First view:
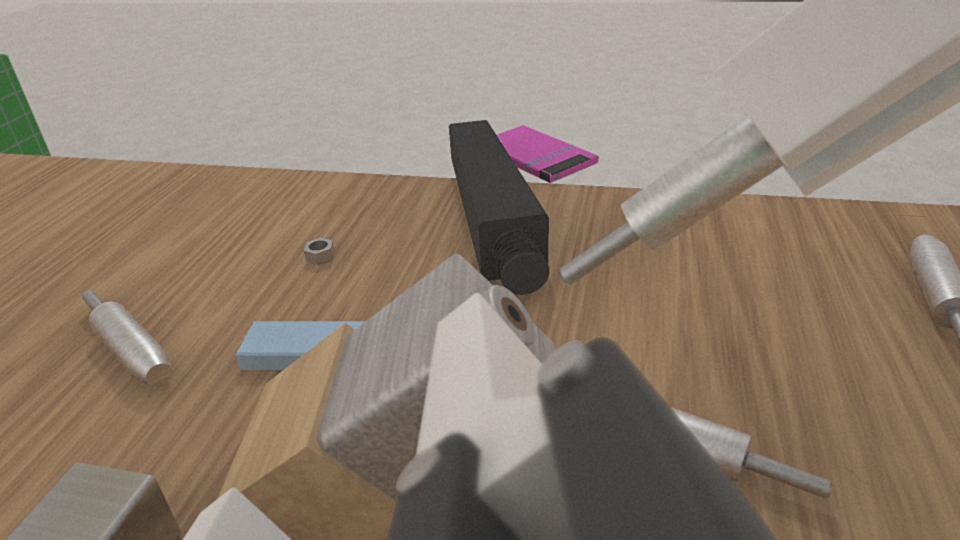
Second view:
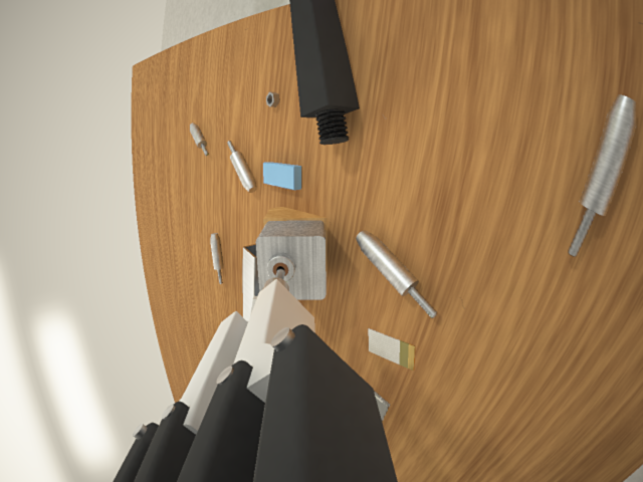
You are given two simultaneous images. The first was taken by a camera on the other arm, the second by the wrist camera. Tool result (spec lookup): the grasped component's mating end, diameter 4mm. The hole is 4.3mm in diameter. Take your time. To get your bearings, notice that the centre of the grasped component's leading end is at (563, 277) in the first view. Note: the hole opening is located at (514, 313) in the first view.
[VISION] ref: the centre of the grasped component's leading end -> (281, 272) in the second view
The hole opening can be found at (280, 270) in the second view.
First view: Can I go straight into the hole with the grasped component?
No. Shift the grasped component 3.7 mm closer to the camera. Then push it straight in.
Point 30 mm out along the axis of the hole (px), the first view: (636, 230)
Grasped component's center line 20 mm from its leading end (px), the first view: (646, 221)
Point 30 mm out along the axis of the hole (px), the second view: (273, 296)
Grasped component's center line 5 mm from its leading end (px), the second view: (279, 277)
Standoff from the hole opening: 11.9 mm
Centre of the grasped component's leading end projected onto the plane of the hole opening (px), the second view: (283, 263)
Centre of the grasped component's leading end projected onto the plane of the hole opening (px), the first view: (518, 308)
